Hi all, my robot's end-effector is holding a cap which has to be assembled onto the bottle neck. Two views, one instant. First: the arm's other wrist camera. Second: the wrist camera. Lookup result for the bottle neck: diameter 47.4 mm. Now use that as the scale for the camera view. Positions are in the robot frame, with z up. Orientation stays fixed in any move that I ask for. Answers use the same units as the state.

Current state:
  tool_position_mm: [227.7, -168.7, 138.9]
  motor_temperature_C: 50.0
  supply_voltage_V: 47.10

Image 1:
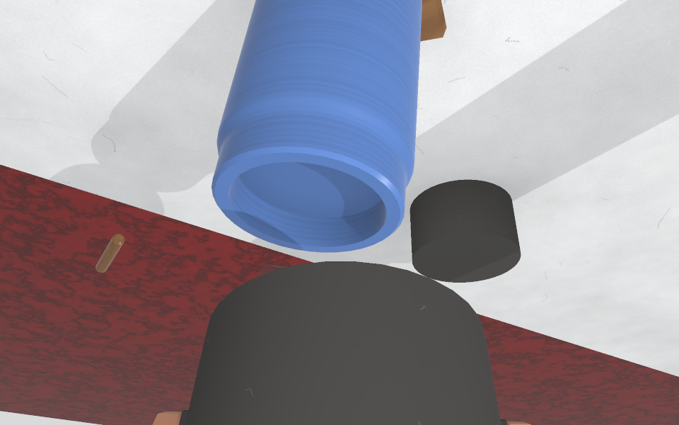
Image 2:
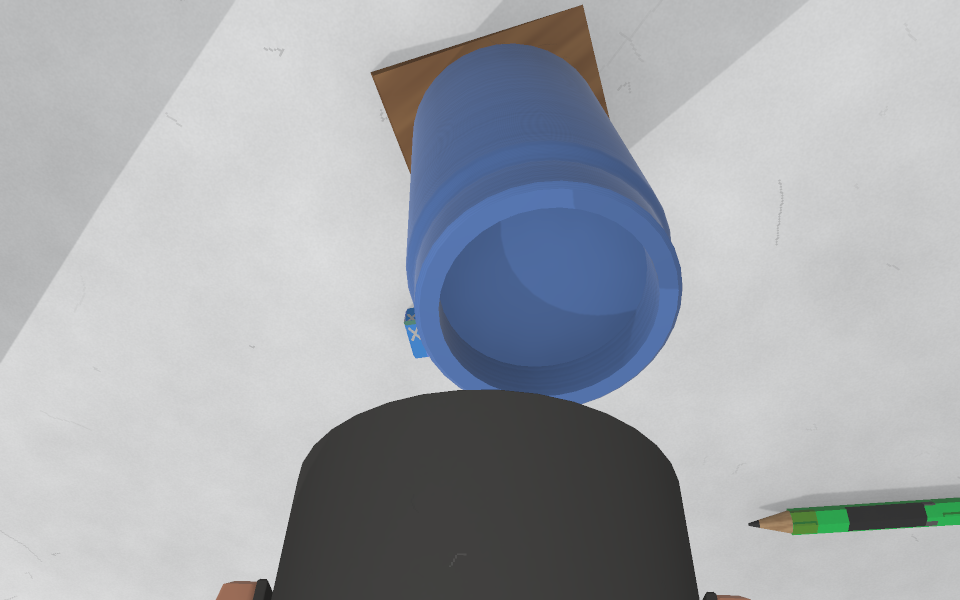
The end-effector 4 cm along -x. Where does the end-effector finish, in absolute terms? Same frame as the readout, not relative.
[187.7, -168.7, 138.9]
